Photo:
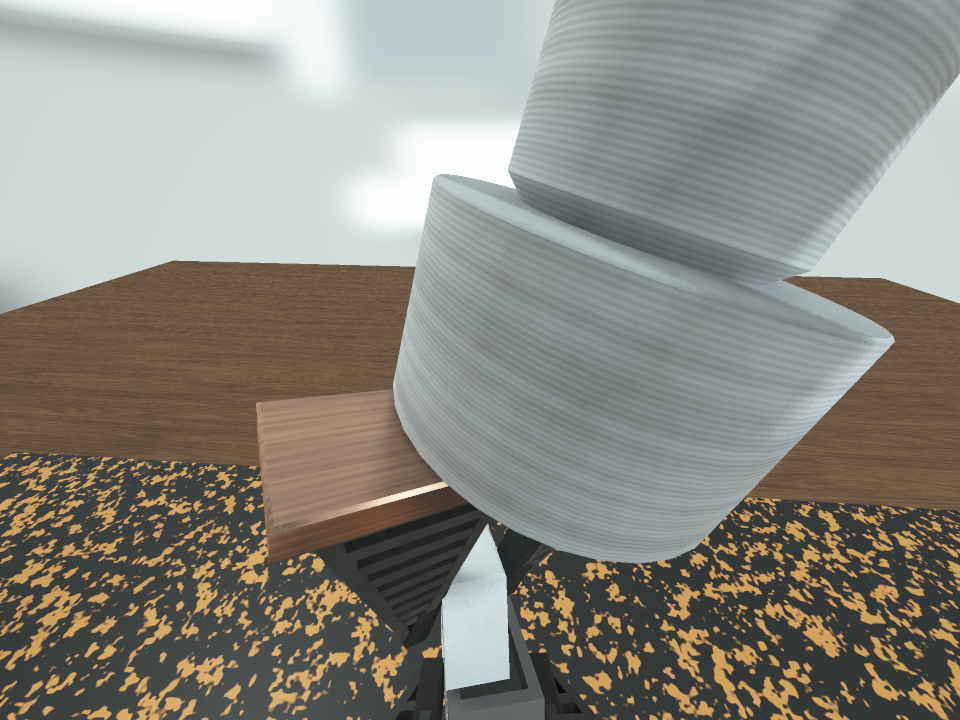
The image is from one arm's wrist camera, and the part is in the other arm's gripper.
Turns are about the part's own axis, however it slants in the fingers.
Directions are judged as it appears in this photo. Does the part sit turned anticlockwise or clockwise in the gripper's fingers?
Clockwise
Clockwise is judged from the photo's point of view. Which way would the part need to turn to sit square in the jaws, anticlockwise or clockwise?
Anticlockwise
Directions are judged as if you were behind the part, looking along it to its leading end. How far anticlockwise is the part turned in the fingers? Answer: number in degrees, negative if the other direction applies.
-24.8
